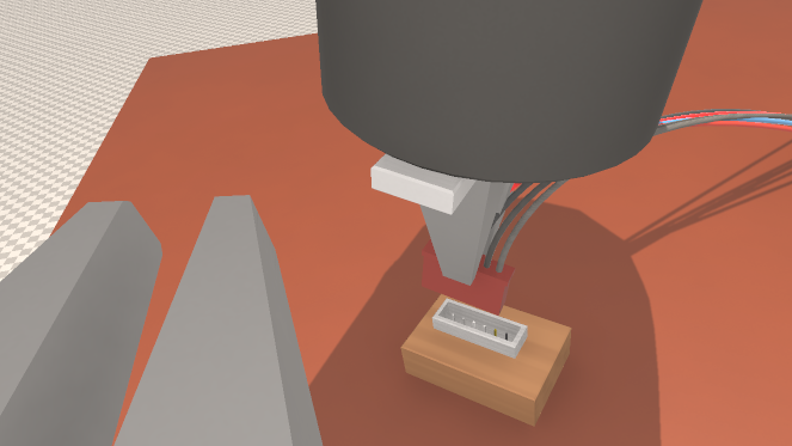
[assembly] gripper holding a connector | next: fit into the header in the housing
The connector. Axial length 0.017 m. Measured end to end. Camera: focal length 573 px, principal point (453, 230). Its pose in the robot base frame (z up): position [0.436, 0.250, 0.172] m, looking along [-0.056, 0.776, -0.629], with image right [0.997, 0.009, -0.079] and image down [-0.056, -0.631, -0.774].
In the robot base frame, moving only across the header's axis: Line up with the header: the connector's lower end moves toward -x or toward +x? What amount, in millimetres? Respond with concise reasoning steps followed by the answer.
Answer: Move to the right ≈ 4.7 mm, along [1.00, 0.05, 0.00]
Move away from the viewer ≈ -2.0 mm, along [-0.05, 1.00, 0.00]
x: 4.7 × 1.0 + -2.0 × -0.05 = 4.8 mm
Answer: 4.8 mm +x
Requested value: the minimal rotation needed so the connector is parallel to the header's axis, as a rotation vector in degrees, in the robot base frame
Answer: [-2, -10, 0]
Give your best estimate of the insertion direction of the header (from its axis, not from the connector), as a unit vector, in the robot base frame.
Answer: [0.00, 0.00, -1.00]
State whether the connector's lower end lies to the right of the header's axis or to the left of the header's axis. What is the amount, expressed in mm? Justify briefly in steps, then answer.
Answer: Bottom at (463, 294), header at (478, 321)
Gap along the axis ≈ 11.7 mm
Pushed straight in, it lands at (465, 318)
Its miss has a component of 13.3 px to the left
Scale that way ≈ 2.84 px/mm
Offset = 13.3 / 2.84 = 4.7 mm
Answer: 4.7 mm left
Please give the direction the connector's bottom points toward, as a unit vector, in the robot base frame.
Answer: [-0.17, 0.04, -0.98]
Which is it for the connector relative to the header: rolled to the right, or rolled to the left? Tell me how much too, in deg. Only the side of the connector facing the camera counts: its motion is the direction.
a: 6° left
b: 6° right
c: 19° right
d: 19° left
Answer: b
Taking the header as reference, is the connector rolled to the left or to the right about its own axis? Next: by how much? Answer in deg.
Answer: 6° right
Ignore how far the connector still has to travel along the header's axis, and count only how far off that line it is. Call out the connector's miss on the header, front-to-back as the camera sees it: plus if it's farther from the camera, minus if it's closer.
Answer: +2.0 mm
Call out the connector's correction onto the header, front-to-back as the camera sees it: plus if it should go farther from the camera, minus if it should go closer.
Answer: -2.0 mm
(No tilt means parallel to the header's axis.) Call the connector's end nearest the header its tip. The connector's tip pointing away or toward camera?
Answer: away
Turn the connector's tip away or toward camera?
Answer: toward
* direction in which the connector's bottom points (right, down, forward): [-0.09, 0.74, 0.66]
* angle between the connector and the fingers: 1°
